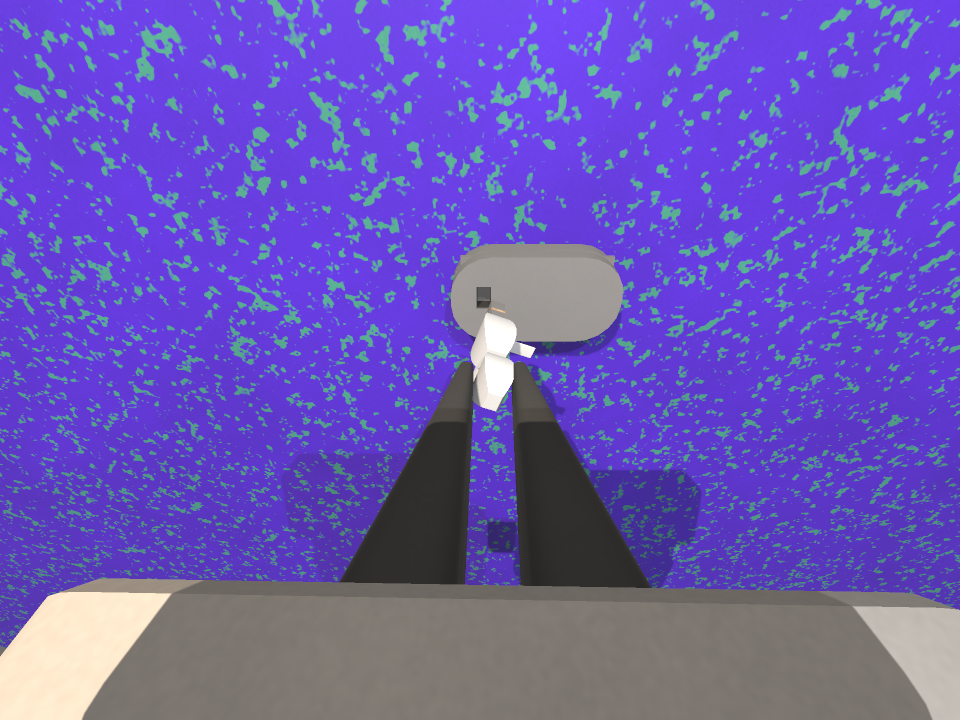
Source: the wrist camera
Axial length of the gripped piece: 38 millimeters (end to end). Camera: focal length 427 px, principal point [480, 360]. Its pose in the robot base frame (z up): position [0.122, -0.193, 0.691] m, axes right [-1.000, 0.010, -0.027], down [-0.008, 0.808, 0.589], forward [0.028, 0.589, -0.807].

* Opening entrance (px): [483, 297]
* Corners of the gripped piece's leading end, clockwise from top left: [491, 299], [505, 303], [495, 325], [482, 321]
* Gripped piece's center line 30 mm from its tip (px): [492, 378]
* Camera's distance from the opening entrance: 14.8 cm
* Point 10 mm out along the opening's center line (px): [483, 312]
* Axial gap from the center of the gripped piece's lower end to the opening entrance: 28.5 mm
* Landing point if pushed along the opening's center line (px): [493, 269]

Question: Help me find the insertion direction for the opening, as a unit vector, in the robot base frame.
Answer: [0.00, 0.00, -1.00]

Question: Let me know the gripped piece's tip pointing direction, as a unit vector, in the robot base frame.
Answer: [-0.01, 0.02, -1.00]

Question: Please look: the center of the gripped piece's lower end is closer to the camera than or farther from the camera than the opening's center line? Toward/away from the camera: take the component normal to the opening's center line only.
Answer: Closer

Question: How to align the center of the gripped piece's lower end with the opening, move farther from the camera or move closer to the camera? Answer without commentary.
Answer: Farther

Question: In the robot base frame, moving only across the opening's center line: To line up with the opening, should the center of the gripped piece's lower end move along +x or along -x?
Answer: +x

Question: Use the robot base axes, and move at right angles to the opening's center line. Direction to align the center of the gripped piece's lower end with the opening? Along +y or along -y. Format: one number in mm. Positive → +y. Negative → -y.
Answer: 10.4

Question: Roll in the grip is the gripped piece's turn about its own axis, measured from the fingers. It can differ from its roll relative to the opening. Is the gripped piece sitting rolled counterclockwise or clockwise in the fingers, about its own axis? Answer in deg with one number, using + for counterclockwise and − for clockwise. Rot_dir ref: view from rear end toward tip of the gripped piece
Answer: -20.0

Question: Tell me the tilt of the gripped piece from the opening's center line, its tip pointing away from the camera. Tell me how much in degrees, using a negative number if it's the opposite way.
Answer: 1.4

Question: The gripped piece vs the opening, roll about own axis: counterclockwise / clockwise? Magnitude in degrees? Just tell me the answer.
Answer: Clockwise, 20.0 degrees

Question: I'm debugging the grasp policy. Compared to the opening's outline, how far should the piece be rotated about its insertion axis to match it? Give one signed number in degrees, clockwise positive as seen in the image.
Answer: -20.0°

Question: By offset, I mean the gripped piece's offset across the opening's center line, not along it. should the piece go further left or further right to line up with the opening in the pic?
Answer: further left

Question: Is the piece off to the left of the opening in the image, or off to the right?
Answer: It's off to the right.

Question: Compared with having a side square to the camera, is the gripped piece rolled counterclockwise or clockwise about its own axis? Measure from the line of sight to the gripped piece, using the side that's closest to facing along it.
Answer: Clockwise
